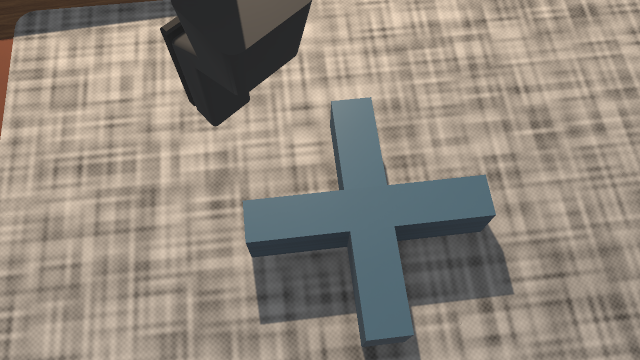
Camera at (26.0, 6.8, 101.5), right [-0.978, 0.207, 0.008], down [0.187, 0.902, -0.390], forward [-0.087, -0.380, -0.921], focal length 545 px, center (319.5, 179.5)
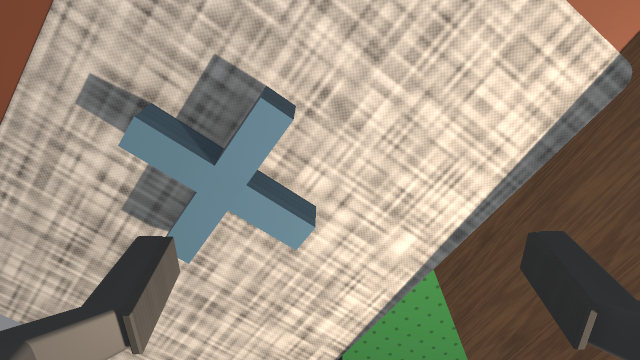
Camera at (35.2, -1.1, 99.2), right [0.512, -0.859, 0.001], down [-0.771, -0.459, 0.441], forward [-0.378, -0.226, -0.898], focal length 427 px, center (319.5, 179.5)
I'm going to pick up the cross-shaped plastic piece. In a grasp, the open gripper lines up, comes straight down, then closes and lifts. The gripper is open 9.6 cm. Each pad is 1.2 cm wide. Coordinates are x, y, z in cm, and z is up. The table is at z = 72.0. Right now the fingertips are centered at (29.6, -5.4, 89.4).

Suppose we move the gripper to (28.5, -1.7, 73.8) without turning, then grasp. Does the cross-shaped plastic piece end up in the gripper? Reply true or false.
false

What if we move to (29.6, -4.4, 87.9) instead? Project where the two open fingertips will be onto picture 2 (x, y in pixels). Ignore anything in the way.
(161, 211) and (477, 207)

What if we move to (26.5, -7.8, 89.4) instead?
(210, 354) and (513, 351)

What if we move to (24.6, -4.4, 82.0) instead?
(163, 226) and (367, 224)
